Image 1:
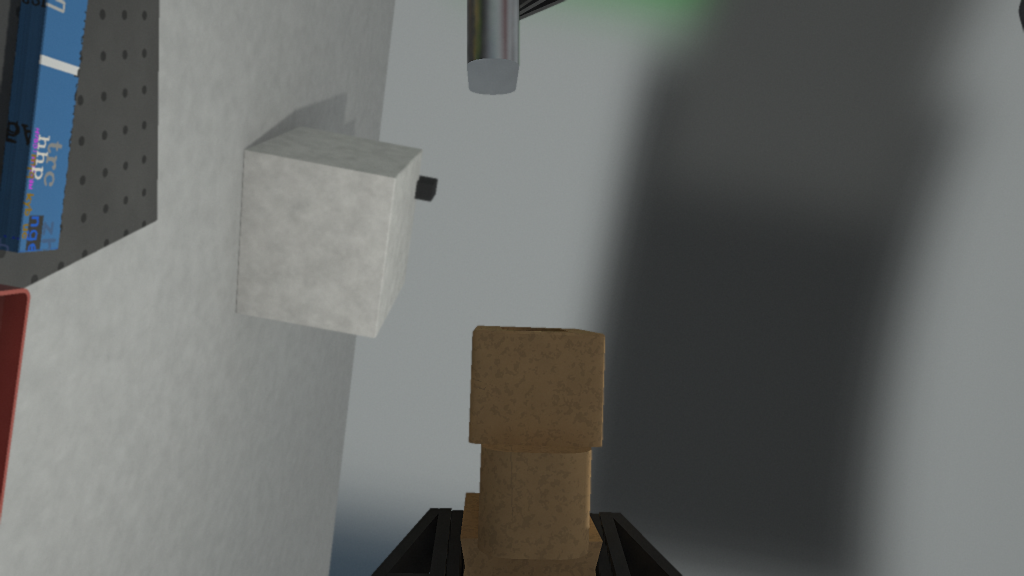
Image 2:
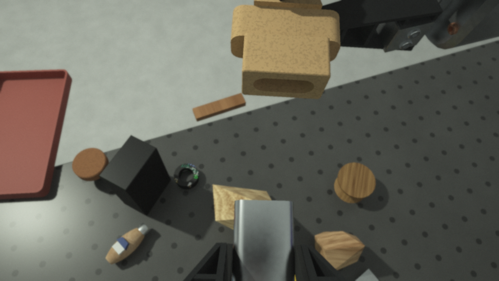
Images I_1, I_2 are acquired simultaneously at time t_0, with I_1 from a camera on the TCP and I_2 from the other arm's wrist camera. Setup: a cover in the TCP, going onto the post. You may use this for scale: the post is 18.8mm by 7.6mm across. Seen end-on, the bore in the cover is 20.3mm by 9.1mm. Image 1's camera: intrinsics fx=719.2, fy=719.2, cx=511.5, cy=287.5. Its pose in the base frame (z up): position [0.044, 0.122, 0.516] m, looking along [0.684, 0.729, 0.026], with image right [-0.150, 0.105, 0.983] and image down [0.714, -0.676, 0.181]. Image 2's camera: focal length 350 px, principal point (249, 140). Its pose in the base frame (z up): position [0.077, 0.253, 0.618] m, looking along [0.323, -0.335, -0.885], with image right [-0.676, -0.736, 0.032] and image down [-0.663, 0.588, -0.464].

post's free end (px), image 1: (492, 78)
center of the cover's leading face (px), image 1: (532, 329)
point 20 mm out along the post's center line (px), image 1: (492, 209)
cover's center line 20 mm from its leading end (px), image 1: (528, 468)
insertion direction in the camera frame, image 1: [0.00, -1.00, 0.00]
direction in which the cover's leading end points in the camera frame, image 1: [0.03, -1.00, 0.03]
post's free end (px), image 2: (264, 201)
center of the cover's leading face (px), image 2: (283, 86)
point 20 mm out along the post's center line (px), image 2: (264, 141)
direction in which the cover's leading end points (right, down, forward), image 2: [-0.05, 0.94, -0.33]
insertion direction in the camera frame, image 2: [-0.02, 0.95, -0.30]
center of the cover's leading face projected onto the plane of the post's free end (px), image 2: (284, 199)
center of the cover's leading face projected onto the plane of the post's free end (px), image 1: (532, 66)
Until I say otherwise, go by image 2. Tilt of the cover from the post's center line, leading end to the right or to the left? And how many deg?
2 degrees left
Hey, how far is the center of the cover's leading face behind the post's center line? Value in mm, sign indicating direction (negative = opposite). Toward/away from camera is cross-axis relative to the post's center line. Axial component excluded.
-5.2
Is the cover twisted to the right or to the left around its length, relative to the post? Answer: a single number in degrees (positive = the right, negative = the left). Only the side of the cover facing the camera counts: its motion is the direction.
0
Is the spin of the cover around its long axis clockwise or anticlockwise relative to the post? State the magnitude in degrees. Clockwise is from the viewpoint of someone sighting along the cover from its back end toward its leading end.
0 degrees
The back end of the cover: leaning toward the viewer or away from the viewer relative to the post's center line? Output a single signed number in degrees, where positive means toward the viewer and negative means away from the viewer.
-2
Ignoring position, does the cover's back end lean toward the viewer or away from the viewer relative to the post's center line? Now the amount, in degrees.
2 degrees away
